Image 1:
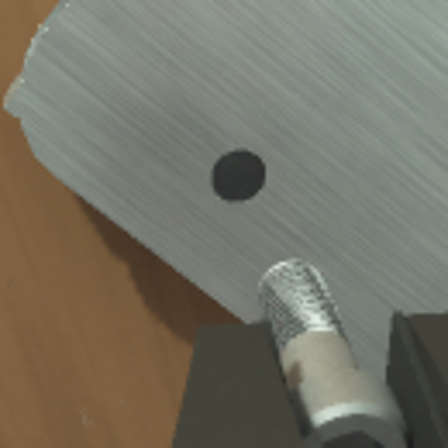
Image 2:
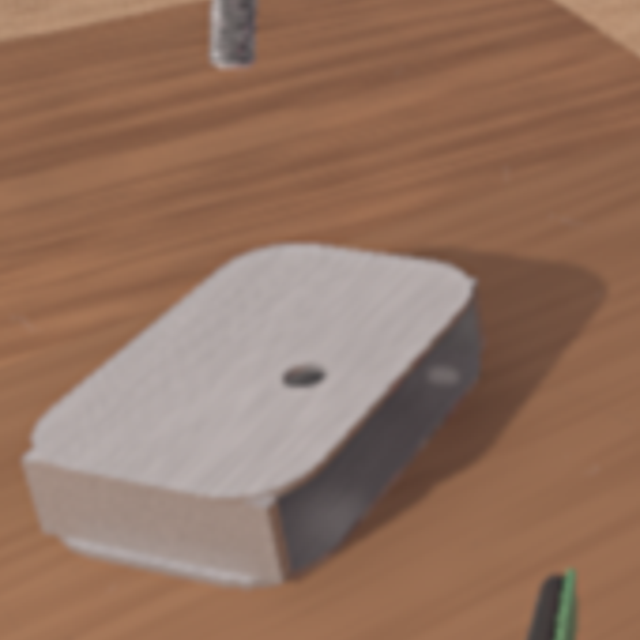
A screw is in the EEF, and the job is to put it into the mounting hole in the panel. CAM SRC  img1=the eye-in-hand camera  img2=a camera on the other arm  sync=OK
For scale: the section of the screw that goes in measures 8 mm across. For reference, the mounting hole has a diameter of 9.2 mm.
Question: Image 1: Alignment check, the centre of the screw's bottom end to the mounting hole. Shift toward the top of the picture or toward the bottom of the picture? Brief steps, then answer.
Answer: Tip at (290, 288), mounting hole at (239, 177)
Gap along the axis ≈ 69.5 mm
Pushed straight in, it lands at (223, 164)
Its miss has a component of 12.5 px toward the top of the picture
Scale that way ≈ 6.01 px/mm
Offset = 12.5 / 6.01 = 2.1 mm
Answer: down

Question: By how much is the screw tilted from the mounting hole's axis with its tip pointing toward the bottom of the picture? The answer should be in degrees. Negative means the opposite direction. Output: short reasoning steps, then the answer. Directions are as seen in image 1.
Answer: Tip at (290, 288)
30 mm back along its center line: (341, 433)
If it were straight, that would be at (339, 376)
The difference has a component of 58.8 px toward the bottom of the picture
At about 9.43 px/mm, that's 58.8 / 9.43 = 6.2 mm
Its rear end leans asin(6.2 / 30) = 12° that way, so its tip points toward the top of the picture
Answer: -12
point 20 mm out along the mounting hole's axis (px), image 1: (255, 206)
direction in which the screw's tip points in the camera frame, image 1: [0.01, -0.53, 0.84]
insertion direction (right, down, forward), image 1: [0.04, -0.35, 0.94]
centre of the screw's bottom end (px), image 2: (232, 61)
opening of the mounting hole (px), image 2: (304, 375)
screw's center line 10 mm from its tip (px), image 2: (234, 7)
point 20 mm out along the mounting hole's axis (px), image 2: (288, 290)
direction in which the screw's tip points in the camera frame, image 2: [-0.15, 0.91, 0.38]
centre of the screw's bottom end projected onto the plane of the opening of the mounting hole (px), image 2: (295, 384)

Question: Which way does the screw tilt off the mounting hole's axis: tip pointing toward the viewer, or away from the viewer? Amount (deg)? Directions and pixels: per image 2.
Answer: 2 deg toward
